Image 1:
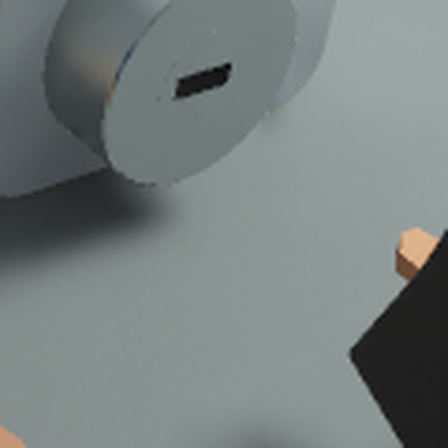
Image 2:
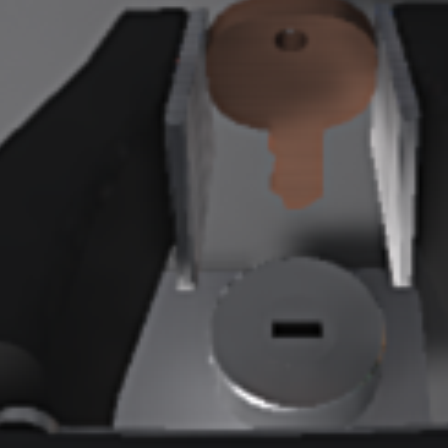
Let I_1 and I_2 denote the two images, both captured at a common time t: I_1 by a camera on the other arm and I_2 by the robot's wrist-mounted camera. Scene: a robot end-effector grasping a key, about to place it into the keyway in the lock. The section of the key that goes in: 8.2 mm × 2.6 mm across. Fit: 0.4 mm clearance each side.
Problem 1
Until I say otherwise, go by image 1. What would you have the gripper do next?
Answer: It's lined up and straight, so slide it straight in.
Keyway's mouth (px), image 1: (202, 81)
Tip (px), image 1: (406, 239)
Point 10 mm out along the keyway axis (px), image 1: (250, 119)
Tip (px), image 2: (294, 201)
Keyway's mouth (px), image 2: (296, 329)
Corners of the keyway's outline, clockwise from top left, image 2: (271, 322), (322, 321), (322, 337), (271, 338)
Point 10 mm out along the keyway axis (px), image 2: (296, 301)
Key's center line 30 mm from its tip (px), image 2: (291, 60)
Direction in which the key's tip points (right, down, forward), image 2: [0.04, 0.66, 0.75]
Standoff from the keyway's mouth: 39.8 mm
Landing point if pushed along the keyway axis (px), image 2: (296, 331)
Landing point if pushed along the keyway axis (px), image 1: (203, 78)
